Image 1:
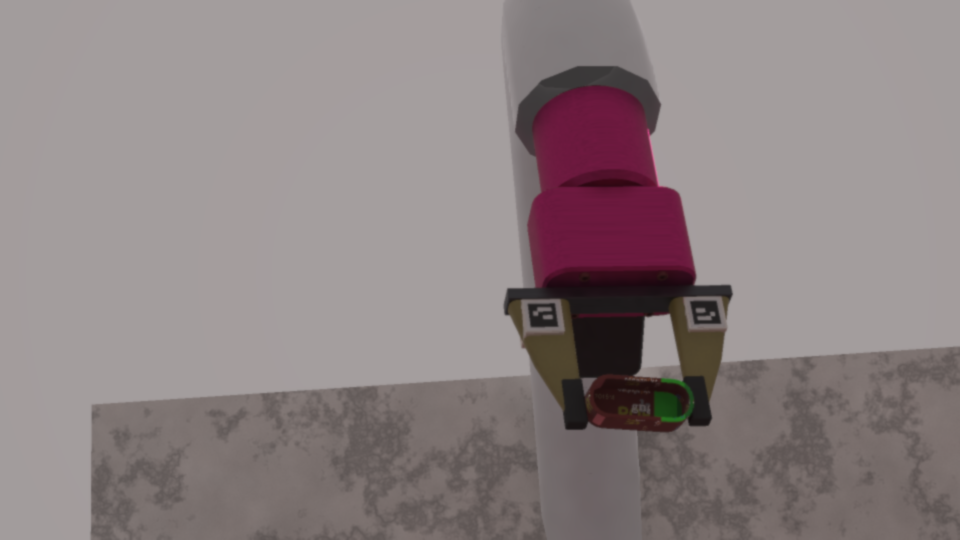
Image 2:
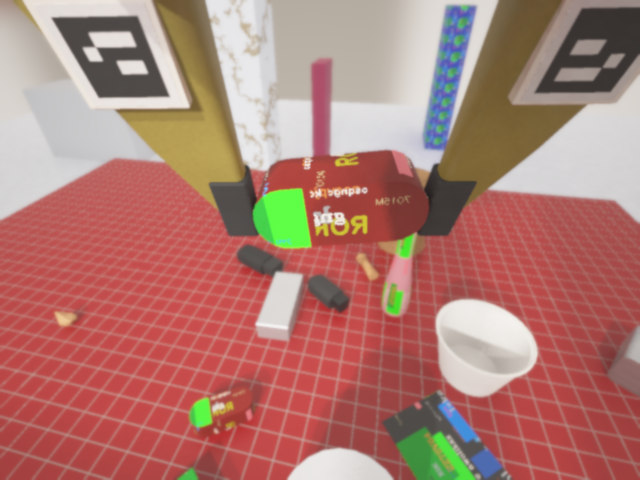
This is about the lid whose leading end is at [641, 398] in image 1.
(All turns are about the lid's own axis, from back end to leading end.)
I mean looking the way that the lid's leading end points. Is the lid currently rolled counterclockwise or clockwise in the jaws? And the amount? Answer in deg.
counterclockwise, 6°
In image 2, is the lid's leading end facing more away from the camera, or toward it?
away
